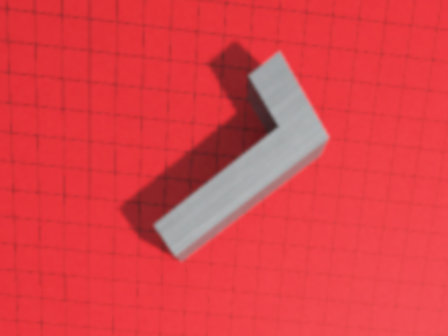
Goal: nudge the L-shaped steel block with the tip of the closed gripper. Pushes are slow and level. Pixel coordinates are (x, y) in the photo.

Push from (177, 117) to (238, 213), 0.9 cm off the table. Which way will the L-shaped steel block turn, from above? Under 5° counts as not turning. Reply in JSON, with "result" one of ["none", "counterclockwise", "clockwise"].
{"result": "counterclockwise"}
